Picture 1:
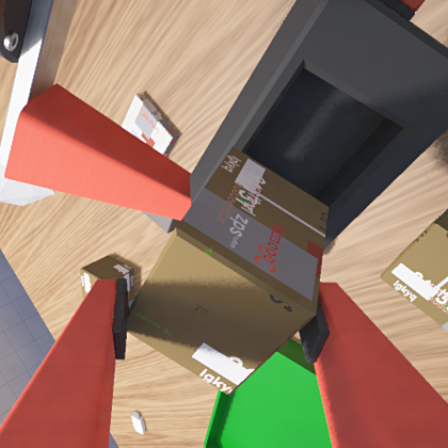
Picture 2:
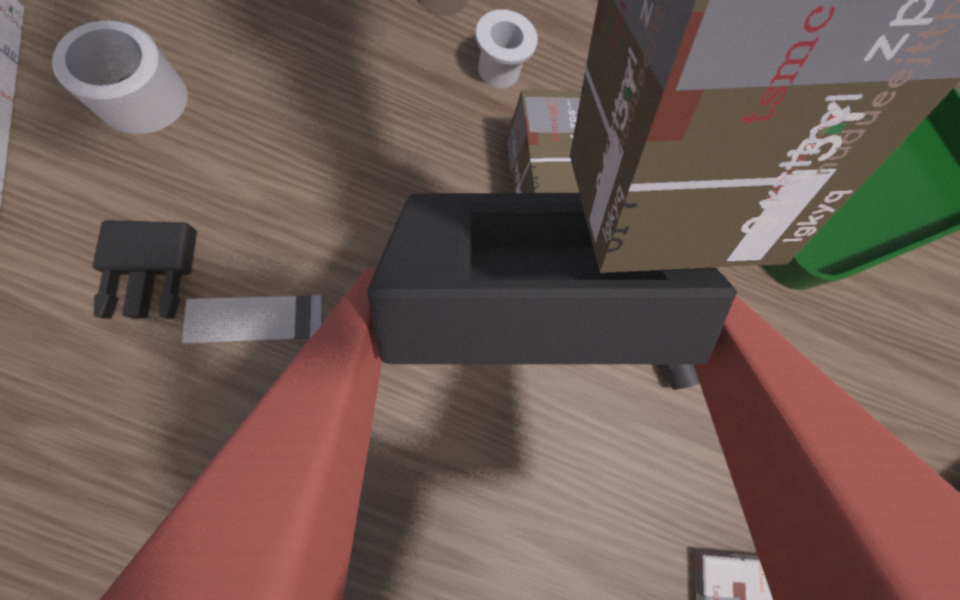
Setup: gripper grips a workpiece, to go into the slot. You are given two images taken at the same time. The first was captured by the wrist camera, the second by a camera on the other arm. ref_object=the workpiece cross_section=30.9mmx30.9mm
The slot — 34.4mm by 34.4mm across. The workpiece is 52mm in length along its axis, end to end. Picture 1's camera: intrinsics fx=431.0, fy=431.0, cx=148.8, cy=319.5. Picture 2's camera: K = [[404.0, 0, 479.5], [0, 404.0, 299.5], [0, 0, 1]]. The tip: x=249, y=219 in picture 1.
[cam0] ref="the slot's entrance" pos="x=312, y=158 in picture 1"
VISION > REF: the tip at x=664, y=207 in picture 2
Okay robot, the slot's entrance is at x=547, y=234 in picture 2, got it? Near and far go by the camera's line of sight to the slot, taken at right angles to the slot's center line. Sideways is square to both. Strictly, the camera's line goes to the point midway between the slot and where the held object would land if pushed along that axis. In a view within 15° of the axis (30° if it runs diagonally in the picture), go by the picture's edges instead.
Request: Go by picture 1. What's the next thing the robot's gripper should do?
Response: Swing the workpiece's tail end 12 degrees to the right and 17 degrees away from the viewer, pivoting on its tip. Turn it 2 degrees clockwise, as seen from its tail end. Move the workpiece 0.0209 m to the right and 0.0058 m toward the viewer. Then slide it straight in.
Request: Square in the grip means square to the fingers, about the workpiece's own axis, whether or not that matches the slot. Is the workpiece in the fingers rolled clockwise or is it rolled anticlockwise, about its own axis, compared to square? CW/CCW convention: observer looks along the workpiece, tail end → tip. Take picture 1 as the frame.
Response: clockwise
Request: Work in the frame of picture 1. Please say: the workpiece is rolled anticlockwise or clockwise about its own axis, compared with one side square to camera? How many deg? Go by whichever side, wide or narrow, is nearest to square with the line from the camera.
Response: clockwise, 12 degrees
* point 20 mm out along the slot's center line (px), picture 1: x=328, y=198
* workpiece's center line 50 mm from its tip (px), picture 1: x=207, y=318
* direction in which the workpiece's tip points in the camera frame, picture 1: [0.35, -0.59, 0.73]
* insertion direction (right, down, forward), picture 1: [0.03, -0.76, 0.65]
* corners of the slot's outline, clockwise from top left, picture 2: x=471, y=205, x=606, y=204, x=653, y=274, x=466, y=274
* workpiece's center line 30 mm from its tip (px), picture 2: x=746, y=28
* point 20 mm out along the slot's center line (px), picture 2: x=556, y=138
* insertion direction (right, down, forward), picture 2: [0.01, 0.82, 0.57]
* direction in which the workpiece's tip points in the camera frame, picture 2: [0.02, 0.57, 0.82]
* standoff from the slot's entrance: 0.0095 m
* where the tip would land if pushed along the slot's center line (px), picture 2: x=652, y=252
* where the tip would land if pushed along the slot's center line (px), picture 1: x=246, y=200
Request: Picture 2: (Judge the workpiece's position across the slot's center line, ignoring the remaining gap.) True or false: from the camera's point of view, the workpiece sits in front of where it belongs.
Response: True
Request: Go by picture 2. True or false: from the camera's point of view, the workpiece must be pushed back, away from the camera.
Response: True
